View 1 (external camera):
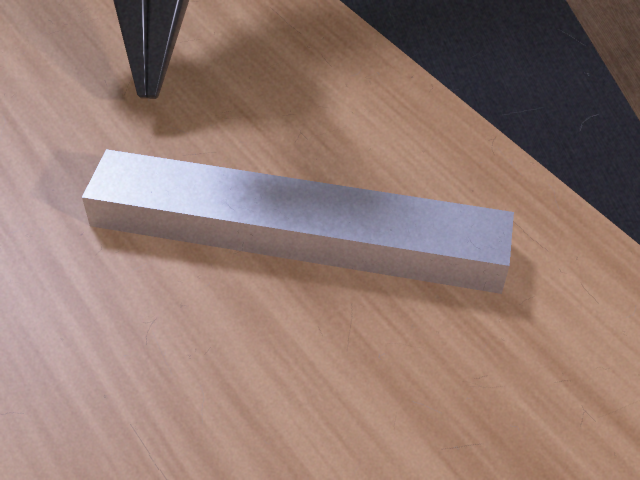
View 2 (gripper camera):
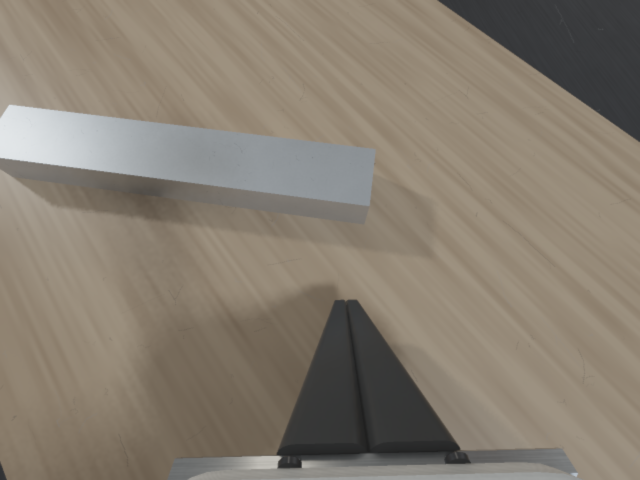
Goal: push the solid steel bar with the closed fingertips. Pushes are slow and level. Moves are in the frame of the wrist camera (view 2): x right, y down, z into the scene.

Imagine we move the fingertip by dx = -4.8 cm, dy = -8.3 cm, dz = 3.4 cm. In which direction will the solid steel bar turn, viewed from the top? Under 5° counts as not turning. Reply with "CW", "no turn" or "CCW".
CCW
